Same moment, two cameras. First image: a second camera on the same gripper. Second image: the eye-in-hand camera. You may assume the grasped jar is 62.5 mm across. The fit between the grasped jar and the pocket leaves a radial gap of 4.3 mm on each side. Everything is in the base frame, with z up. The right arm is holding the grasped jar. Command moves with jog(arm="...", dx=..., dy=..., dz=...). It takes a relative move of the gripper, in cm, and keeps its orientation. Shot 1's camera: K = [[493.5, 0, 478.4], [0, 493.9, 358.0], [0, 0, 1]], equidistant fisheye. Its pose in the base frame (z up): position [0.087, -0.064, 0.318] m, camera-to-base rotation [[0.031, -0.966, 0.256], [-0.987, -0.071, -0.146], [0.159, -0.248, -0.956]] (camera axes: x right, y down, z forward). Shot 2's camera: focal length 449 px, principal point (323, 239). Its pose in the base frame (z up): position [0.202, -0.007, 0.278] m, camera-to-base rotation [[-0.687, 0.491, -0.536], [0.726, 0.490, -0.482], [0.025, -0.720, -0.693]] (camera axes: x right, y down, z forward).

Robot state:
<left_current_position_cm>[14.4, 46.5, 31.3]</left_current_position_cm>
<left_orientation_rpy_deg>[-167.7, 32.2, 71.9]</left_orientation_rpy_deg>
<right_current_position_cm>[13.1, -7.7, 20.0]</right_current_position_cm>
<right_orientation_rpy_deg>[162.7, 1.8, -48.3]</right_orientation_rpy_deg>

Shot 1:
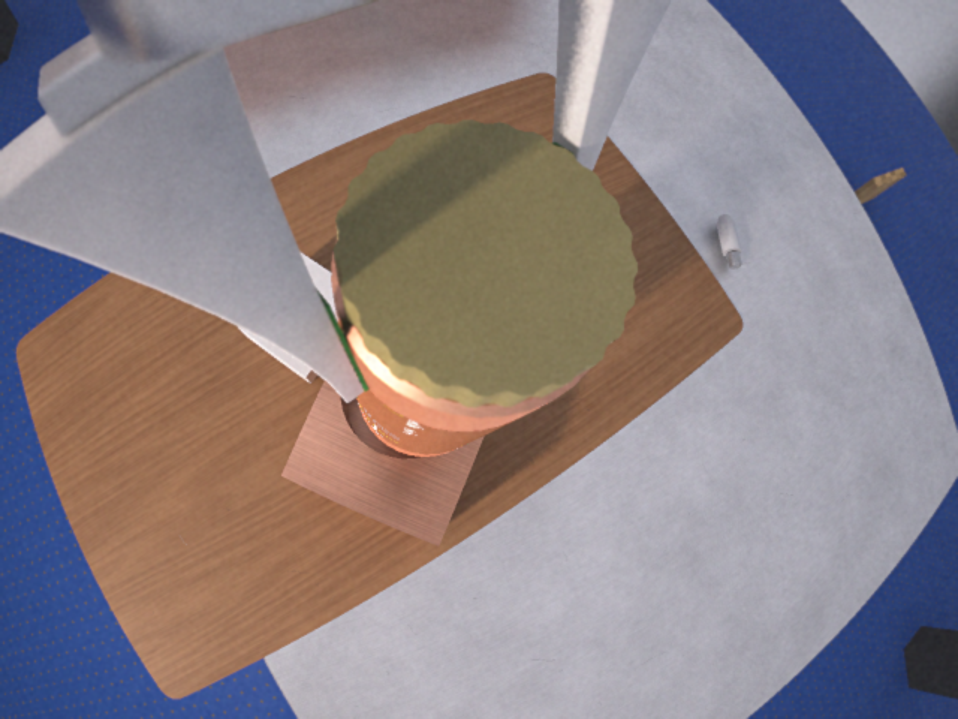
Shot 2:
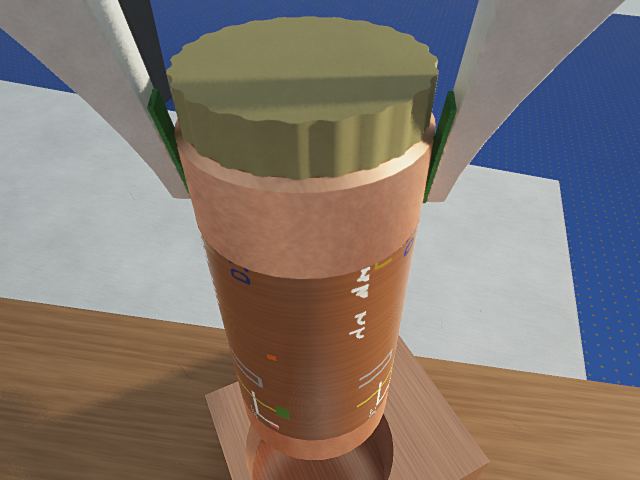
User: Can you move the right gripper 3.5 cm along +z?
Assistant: jog(arm="right", dx=0.0, dy=0.0, dz=3.5)
